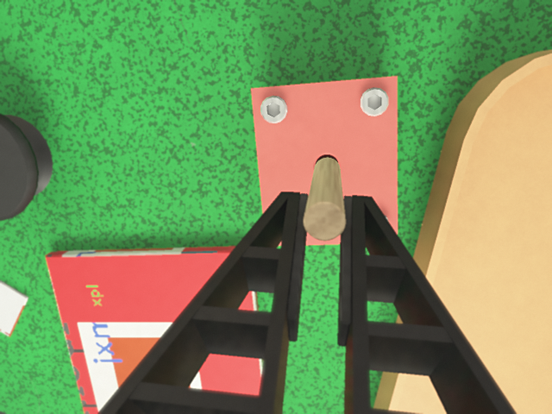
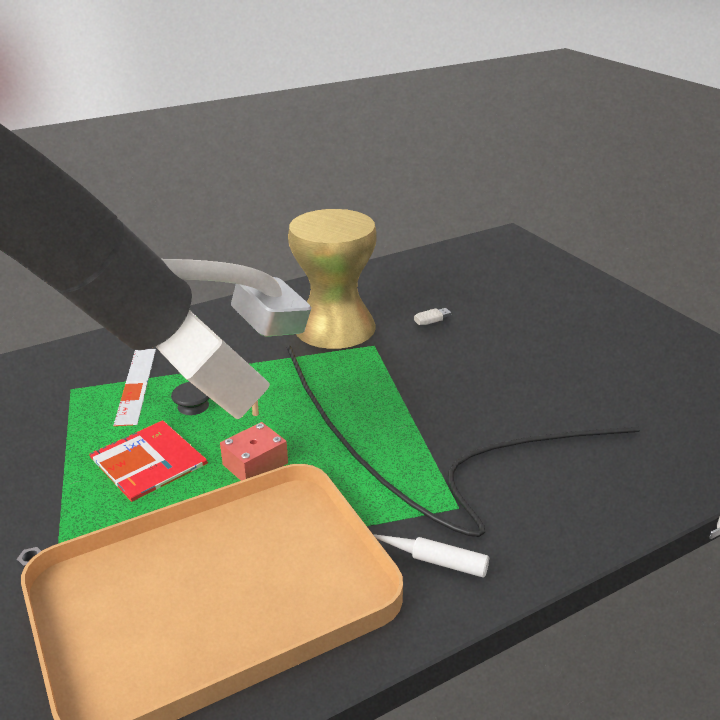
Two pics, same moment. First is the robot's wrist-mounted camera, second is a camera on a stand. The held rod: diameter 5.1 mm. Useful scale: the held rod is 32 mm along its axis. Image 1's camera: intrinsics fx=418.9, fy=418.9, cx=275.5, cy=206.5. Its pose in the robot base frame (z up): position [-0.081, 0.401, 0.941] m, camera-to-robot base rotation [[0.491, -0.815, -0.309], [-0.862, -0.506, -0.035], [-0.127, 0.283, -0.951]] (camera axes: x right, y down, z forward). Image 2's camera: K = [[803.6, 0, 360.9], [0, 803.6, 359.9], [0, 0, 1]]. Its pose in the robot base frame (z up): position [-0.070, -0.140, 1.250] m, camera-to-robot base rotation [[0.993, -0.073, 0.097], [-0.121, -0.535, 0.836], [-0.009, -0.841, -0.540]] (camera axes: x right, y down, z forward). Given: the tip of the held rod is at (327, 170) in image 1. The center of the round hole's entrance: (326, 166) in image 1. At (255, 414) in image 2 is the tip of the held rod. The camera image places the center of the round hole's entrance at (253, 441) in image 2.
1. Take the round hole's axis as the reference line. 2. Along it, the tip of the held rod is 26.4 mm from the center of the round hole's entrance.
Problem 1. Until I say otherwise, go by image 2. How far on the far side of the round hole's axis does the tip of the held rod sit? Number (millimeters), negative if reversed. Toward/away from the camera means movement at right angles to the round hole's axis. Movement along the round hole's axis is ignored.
+1.7
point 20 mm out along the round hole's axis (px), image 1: (325, 184)
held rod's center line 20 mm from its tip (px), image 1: (325, 197)
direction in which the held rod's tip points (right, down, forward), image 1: [0.13, -0.28, 0.95]
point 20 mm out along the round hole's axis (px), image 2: (251, 422)
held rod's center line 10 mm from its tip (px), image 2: (254, 404)
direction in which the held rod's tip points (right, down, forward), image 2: [0.01, 0.84, 0.54]
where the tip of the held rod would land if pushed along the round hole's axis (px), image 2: (258, 439)
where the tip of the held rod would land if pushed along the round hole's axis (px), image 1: (328, 149)
